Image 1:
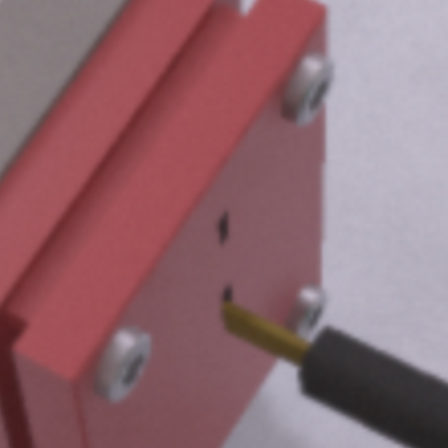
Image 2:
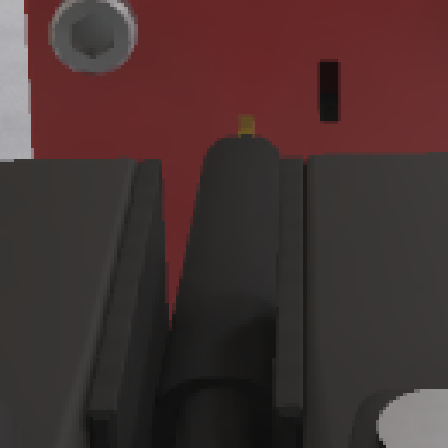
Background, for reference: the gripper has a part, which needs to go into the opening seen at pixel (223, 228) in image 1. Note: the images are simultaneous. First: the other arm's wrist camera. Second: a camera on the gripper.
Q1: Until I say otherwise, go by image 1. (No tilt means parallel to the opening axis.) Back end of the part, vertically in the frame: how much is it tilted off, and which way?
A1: 2°, up
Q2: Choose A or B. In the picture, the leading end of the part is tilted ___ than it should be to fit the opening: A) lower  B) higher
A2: A
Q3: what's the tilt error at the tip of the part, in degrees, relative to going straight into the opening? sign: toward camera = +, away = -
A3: -4°
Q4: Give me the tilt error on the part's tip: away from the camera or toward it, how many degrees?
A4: Away from the camera, 4°
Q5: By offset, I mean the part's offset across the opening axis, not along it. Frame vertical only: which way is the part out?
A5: Toward the bottom
